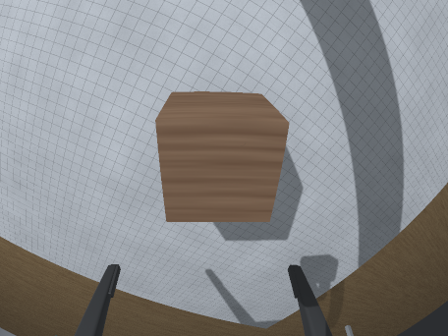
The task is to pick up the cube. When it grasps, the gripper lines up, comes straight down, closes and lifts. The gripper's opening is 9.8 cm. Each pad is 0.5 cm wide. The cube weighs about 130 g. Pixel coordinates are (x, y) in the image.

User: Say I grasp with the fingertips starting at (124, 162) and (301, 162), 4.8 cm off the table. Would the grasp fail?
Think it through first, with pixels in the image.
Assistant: Way in: clear.
The fingers overlap it by 1.2 cm from their tips.
Width at the pads: 5.9 cm
Once gripped, the pads press on it head-on.
Weight: about 130 g
Center of mass: (218, 151), 0.3 cm horizontally from the middle of where it's gripped
The pads can hold that.
Answer: No
